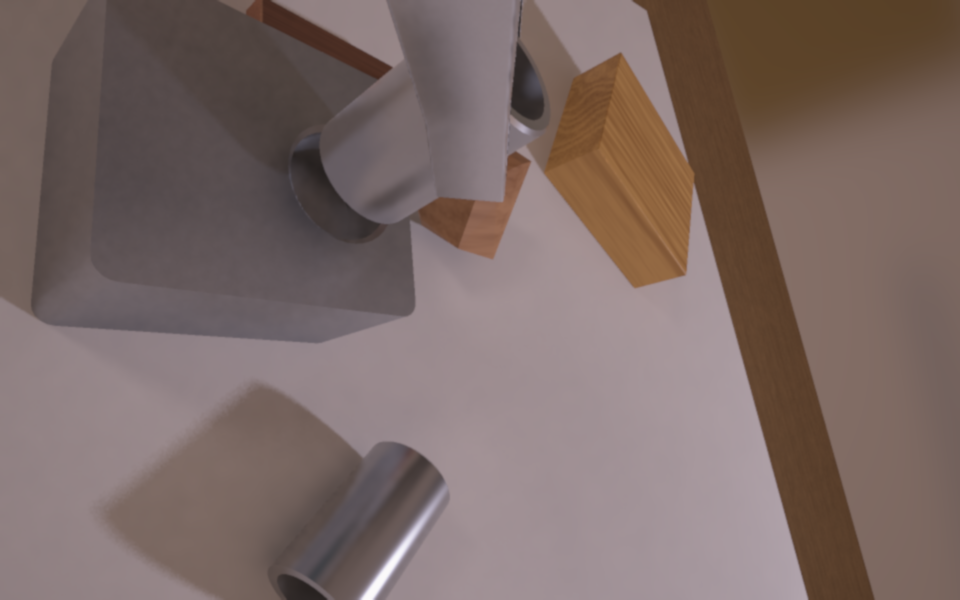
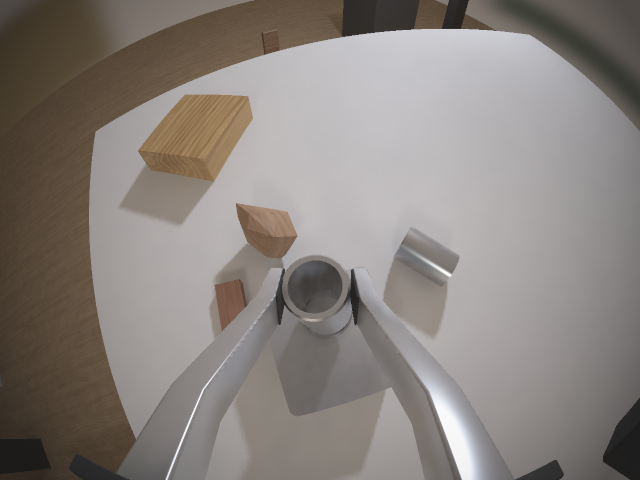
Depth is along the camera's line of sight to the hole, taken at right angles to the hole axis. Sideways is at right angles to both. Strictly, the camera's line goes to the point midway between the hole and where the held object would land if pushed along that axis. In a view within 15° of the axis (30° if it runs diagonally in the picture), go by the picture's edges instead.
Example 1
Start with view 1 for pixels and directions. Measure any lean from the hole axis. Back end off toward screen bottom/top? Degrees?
Toward screen top, 3.8°
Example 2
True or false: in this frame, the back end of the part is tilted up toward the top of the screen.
True
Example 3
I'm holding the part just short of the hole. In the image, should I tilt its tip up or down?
Up
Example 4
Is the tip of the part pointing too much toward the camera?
Yes
